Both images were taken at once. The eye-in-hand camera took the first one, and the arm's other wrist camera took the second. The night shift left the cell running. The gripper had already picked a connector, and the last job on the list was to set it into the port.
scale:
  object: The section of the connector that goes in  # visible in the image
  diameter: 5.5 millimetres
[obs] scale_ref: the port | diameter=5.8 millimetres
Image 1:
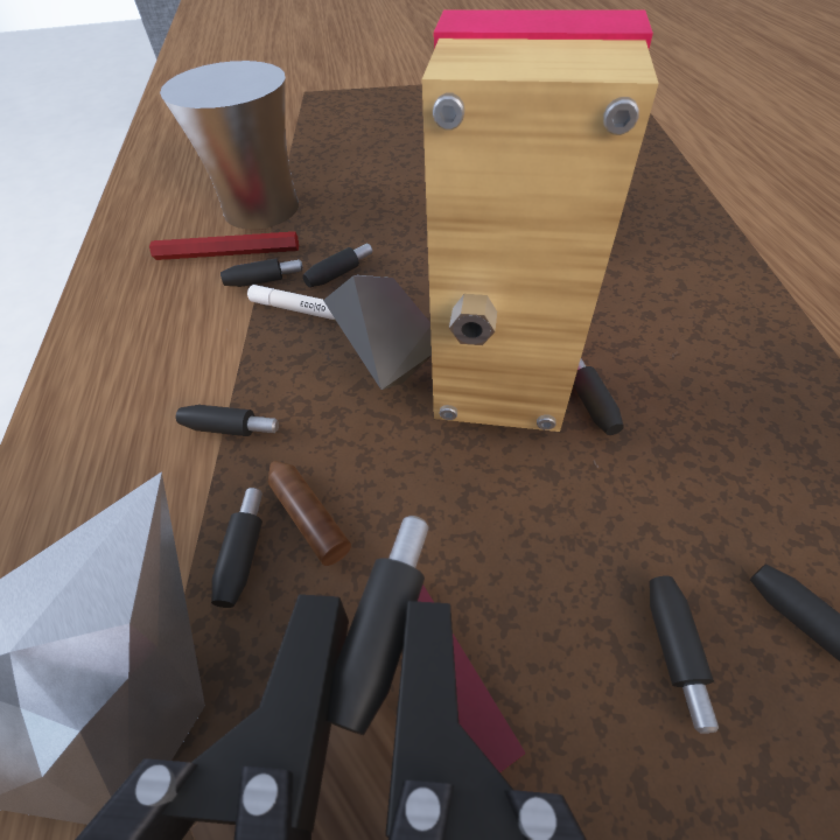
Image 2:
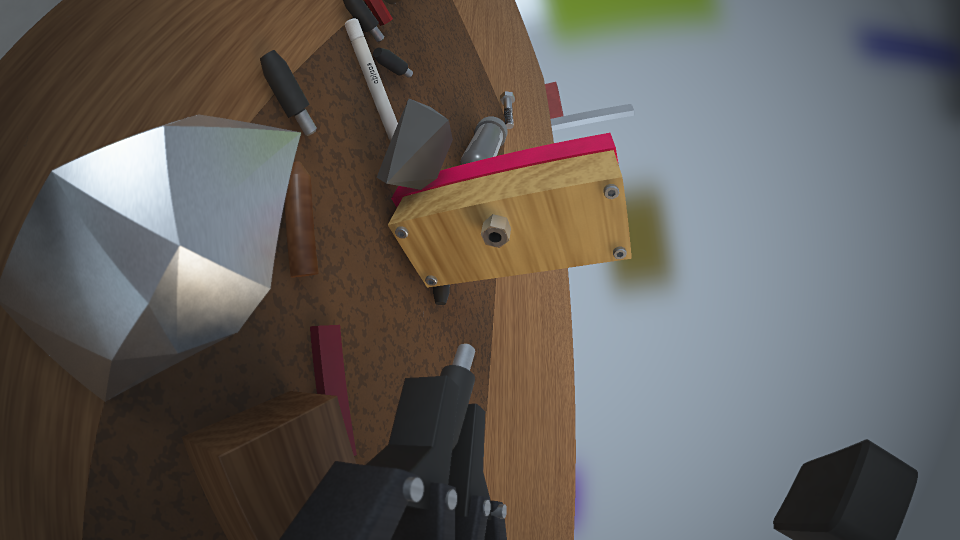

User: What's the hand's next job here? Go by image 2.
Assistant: Tilt the connector's back end 4 degrees right and 7 degrees away from the camera, pivoting on its leading end. Shift the connector 0.19 cm right and 0.49 cm away from the camera. Then push it straight in.
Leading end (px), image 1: (416, 520)
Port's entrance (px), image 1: (471, 330)
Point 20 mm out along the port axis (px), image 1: (463, 383)
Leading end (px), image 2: (467, 347)
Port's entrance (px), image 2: (495, 237)
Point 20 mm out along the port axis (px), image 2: (488, 270)
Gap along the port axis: 5.92 cm
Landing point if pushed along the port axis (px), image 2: (492, 227)
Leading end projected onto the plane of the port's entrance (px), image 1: (452, 326)
